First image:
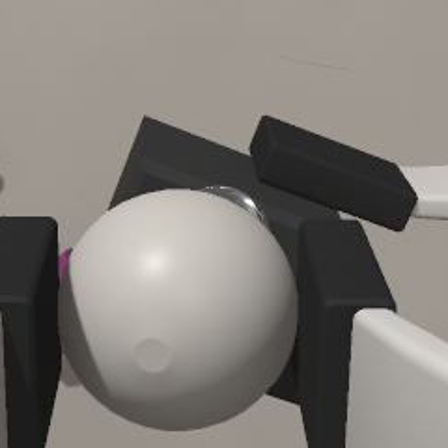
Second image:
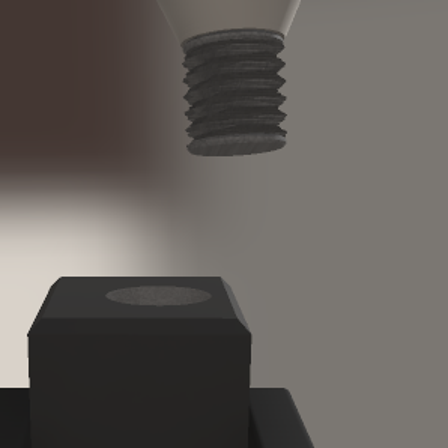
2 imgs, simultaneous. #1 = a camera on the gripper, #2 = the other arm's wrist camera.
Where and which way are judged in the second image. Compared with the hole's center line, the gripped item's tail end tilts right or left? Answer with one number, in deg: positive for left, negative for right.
4
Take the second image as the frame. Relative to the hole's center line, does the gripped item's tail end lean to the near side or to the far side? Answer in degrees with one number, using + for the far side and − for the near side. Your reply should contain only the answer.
10
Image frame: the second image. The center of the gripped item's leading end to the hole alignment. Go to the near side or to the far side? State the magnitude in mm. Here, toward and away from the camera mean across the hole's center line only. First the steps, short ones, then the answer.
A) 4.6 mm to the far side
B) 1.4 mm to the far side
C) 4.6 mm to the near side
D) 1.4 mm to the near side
The second image: leading end at (236, 149), hole at (158, 295)
The first image: leading end at (221, 232), hole at (217, 264)
Let g be the gap along the axis, d the offset away from the second image's camera, and s the offset to the right in the second image
s ≈ 10.3 mm
In the second image it looks 19.6 mm out along the axis: 0.98 g + 0.18 d - 0.01 s = 19.6
In the first image it looks 0.9 mm across the axis (right is positive): -0.88 d + 0.48 s = 0.9
Solving: g = 19.3 mm, d = 4.6 mm
Answer: C
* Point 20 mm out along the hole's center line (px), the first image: (221, 311)
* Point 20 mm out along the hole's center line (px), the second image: (159, 144)
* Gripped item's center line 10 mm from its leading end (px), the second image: (233, 73)
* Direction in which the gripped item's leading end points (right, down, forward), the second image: [0.05, 0.99, 0.15]
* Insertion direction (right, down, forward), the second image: [0.00, 0.95, 0.33]
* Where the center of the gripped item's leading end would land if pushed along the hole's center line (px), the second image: (232, 290)
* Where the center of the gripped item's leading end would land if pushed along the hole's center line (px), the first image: (217, 193)
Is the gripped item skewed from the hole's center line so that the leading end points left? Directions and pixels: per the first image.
No
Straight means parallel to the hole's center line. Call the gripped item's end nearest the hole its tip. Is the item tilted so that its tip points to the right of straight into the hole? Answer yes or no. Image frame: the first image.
yes
